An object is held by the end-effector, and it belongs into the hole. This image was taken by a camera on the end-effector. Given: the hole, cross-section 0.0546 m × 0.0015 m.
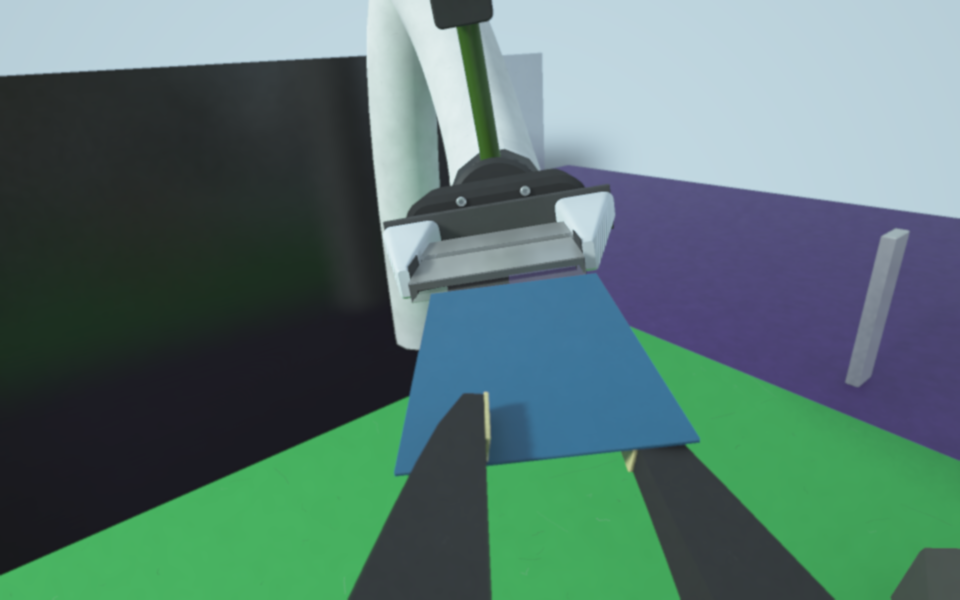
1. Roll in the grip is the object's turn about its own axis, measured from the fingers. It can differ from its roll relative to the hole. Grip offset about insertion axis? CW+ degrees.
-12°
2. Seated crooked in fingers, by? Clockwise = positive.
-12°
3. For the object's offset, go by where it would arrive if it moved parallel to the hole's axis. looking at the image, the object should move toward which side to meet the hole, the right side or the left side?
the left side
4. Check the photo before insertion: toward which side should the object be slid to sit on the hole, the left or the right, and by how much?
The left, 5 mm
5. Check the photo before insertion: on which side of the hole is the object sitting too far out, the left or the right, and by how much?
The right, 5 mm
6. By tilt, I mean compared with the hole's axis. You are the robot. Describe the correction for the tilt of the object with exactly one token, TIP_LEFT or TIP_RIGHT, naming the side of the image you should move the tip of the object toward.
TIP_RIGHT
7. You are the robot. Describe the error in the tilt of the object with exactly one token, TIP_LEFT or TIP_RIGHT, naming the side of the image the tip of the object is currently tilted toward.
TIP_LEFT
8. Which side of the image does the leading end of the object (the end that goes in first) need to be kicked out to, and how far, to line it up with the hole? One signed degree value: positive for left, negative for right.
-2°
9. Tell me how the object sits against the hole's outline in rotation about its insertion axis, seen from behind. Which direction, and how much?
Clockwise, 2 degrees
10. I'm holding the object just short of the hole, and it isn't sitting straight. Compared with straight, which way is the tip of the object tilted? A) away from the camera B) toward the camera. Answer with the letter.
B
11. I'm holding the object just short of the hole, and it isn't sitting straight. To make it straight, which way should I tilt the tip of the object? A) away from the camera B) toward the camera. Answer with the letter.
A
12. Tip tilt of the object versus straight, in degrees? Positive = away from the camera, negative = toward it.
-5°
